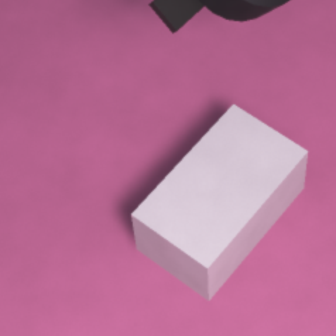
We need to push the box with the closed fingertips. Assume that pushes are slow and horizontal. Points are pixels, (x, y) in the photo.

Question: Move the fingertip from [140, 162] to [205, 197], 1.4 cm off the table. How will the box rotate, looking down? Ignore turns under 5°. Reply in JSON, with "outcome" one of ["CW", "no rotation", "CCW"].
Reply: {"outcome": "no rotation"}

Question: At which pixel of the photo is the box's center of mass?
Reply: [221, 200]

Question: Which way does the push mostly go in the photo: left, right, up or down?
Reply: right
